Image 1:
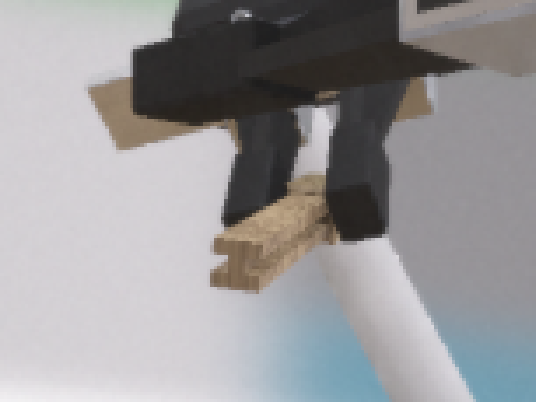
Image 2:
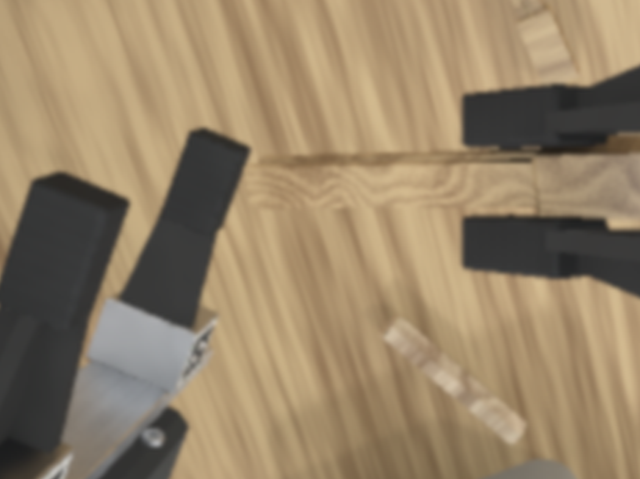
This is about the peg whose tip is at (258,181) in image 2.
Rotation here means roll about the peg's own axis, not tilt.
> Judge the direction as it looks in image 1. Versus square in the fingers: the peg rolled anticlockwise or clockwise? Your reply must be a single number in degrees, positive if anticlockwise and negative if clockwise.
-19
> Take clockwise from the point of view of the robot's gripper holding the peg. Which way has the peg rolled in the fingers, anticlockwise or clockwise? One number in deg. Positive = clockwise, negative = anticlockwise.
-19
